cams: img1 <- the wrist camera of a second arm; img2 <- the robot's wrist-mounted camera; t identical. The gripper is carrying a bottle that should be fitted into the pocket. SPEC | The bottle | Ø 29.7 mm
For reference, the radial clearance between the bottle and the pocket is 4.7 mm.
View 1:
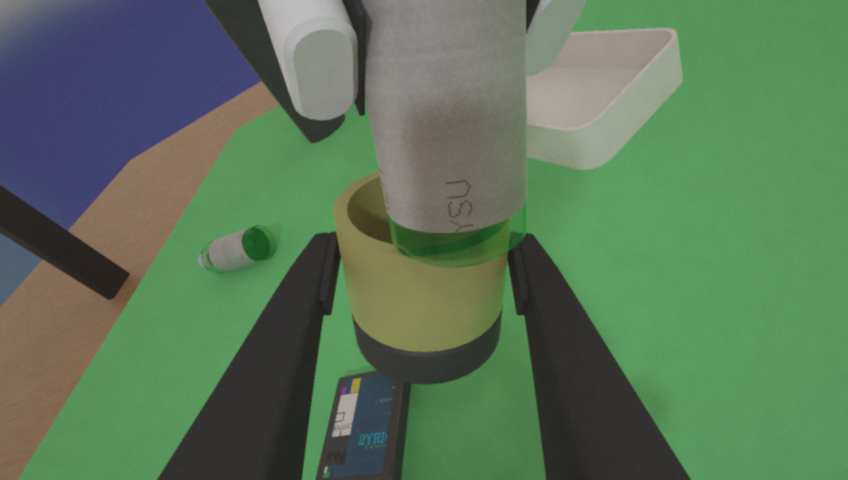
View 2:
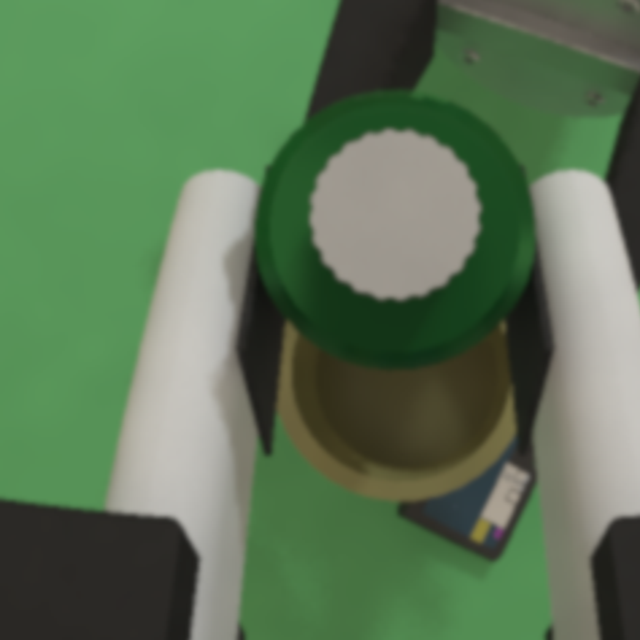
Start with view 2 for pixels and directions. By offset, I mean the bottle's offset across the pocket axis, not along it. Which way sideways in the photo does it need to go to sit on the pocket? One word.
right

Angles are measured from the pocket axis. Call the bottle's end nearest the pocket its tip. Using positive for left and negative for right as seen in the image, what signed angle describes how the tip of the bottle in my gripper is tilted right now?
2.6°

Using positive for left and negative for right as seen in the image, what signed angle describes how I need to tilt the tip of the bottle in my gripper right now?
-2.6°

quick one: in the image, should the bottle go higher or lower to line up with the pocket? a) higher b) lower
b

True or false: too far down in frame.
False

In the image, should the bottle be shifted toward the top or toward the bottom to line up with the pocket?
Toward the bottom

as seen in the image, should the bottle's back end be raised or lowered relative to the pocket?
it should be raised.
